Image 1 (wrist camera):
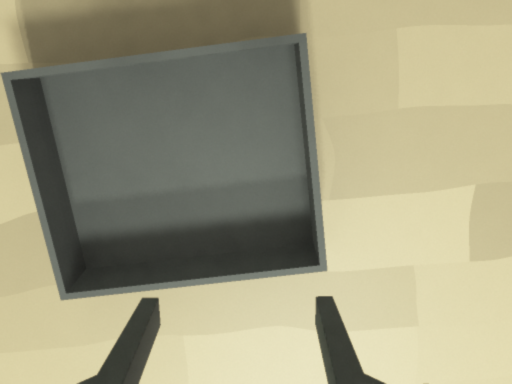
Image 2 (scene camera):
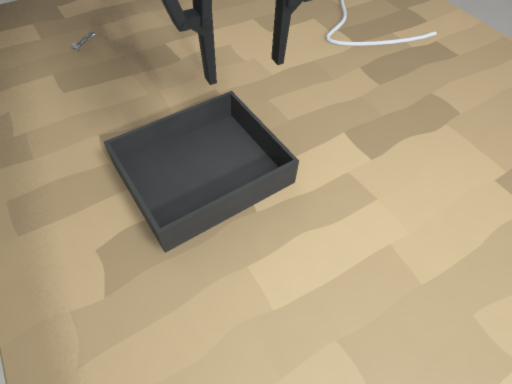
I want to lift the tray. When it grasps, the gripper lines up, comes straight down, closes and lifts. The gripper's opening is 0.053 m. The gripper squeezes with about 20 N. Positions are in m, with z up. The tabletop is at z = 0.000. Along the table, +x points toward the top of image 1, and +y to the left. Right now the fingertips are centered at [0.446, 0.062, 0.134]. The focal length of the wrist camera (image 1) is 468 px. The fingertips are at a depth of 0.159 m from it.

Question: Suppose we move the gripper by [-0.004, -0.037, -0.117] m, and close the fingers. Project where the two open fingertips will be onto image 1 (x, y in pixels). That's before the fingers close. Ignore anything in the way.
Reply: [264, 214] and [355, 213]

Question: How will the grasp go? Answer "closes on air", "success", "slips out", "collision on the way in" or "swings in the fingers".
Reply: success

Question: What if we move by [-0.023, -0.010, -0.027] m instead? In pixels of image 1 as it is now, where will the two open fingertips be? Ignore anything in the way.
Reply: [200, 327] and [329, 326]

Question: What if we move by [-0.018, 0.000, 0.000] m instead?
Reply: [163, 357] and [313, 356]

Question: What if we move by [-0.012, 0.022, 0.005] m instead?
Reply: [92, 350] and [249, 349]

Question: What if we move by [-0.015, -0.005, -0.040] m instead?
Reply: [190, 295] and [313, 294]
